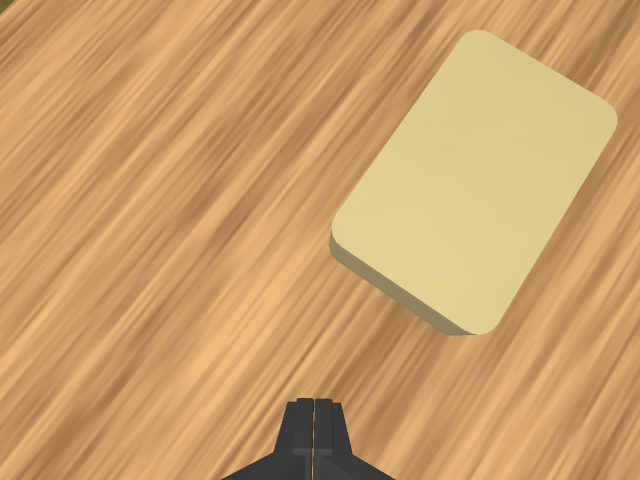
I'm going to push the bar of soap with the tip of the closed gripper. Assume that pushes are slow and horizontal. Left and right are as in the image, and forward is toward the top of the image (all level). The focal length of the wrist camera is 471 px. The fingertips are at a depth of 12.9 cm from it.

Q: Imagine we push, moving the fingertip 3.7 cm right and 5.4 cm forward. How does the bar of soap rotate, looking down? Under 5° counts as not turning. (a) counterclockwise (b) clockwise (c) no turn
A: c
